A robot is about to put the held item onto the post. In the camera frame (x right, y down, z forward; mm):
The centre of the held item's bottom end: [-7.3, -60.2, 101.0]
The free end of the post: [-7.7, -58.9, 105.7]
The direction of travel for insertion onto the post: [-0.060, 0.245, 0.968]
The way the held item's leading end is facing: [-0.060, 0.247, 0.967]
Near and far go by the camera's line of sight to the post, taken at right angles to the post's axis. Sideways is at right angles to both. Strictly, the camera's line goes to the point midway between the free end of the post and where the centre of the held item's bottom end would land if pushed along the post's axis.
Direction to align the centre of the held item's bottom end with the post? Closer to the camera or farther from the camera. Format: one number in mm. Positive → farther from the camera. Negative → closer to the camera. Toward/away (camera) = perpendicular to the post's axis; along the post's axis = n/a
-0.1

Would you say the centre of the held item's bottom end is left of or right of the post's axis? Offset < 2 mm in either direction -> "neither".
neither

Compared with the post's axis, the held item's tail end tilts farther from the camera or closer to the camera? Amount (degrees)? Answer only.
0 degrees
